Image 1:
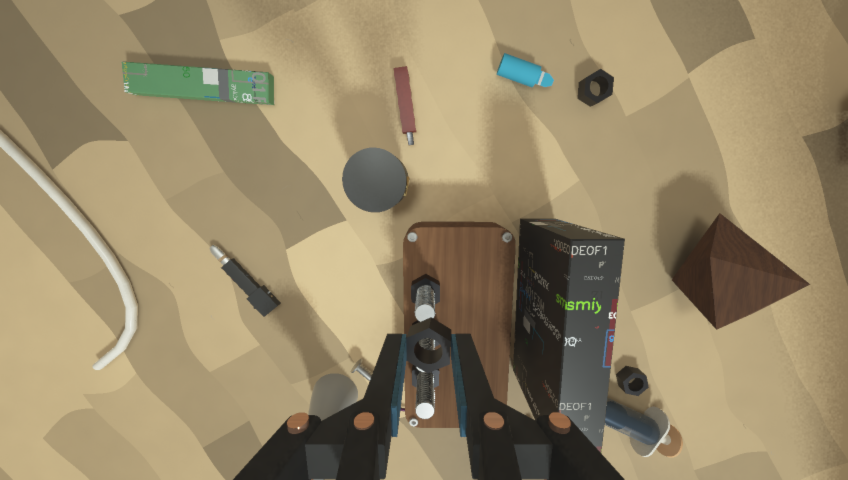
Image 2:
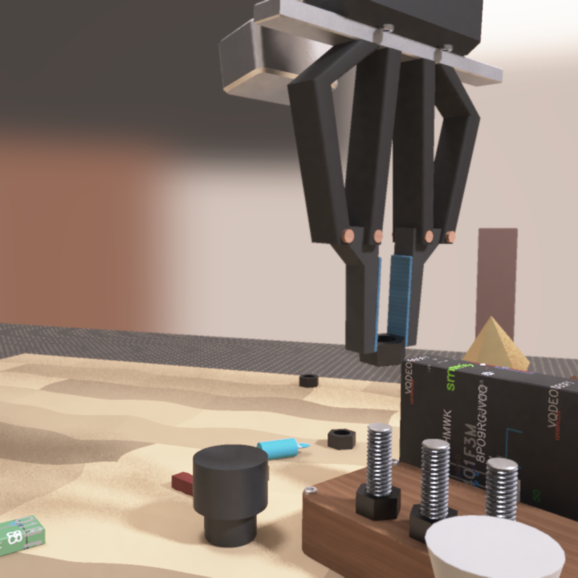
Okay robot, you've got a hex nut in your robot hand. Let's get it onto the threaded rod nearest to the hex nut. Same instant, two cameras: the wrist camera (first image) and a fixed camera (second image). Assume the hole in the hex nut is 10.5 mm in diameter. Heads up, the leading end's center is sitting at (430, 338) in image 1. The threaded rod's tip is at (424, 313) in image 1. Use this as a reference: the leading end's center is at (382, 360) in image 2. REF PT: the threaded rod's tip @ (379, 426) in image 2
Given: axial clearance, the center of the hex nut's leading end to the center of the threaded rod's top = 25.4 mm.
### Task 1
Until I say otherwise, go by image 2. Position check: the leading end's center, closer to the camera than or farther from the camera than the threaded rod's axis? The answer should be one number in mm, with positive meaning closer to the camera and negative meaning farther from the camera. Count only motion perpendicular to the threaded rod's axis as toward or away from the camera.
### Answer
-3
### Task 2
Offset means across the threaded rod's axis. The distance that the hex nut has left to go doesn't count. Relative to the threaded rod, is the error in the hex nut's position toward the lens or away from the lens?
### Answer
Away from the lens
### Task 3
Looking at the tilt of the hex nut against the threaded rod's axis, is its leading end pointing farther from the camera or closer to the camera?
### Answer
farther
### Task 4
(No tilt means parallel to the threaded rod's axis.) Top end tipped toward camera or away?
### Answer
toward
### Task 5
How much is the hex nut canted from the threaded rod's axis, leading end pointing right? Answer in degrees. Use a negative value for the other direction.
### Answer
1.6
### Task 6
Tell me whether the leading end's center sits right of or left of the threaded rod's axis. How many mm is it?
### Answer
right, 1 mm
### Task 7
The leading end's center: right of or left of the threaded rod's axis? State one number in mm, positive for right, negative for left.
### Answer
1
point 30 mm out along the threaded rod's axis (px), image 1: (423, 347)
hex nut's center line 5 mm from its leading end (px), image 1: (429, 345)
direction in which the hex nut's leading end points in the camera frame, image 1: [0.10, -0.22, 0.97]
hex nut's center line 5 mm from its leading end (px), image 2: (382, 347)
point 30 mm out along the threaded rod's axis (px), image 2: (381, 349)
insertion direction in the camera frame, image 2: [-0.01, 1.00, 0.08]
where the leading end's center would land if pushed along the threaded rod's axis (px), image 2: (381, 424)
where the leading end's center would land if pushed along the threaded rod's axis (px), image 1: (430, 310)
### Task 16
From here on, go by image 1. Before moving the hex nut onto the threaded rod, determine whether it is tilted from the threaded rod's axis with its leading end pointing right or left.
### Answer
right
